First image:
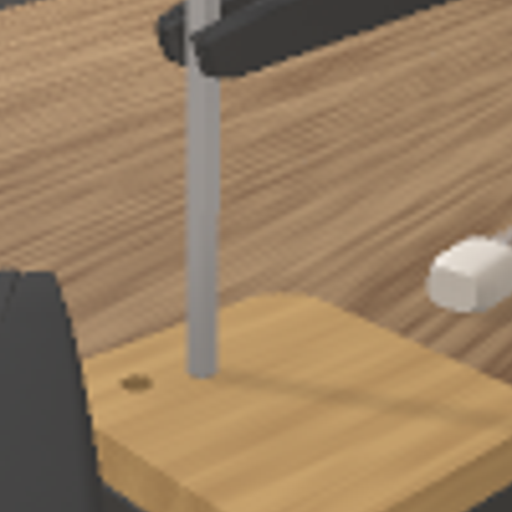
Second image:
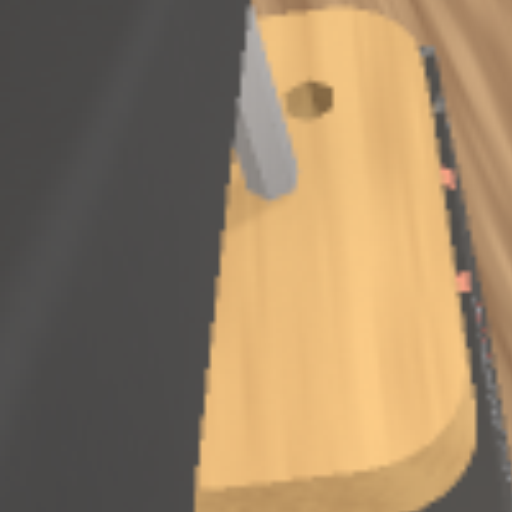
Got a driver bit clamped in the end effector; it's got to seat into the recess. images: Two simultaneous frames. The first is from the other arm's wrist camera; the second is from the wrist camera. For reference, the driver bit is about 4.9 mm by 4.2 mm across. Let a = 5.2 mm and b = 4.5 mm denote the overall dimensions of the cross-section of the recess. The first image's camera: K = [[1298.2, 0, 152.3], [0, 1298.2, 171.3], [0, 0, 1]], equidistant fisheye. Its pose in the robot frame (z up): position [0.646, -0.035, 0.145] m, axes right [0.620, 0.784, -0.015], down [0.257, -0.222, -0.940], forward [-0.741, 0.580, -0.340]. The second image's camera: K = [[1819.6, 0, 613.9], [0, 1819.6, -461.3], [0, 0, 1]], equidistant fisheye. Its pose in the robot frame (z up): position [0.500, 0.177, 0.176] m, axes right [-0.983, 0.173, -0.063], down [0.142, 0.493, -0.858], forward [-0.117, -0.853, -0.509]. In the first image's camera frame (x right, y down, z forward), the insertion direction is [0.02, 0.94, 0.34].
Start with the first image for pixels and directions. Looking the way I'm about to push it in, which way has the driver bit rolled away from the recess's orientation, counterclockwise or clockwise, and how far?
Clockwise, 9.5°.
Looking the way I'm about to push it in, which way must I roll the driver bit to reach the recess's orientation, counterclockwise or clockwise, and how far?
Counterclockwise, 9.5°.
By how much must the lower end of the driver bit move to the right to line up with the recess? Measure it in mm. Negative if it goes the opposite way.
-9
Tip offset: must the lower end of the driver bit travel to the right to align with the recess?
No
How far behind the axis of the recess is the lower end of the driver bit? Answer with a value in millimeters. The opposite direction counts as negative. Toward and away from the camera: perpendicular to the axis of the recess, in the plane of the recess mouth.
+3
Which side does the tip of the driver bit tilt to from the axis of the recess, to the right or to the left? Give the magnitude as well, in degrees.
0.3 degrees left
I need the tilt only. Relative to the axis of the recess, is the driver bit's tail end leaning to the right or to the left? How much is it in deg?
0.3 degrees right
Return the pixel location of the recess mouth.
[137, 383]
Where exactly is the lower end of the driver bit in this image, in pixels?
[202, 371]
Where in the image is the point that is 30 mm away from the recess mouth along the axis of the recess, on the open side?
[132, 187]
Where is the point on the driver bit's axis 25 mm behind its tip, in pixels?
[203, 211]
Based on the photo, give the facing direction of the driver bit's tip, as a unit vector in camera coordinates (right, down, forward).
[0.01, 0.94, 0.34]
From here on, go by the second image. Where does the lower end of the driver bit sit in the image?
[273, 181]
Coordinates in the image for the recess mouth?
[308, 100]
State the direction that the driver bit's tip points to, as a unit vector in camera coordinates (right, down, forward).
[0.07, 0.86, 0.51]
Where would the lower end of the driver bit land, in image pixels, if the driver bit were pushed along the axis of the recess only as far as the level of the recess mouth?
[274, 182]
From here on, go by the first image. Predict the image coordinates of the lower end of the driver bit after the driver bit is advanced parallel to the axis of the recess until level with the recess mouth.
[202, 372]
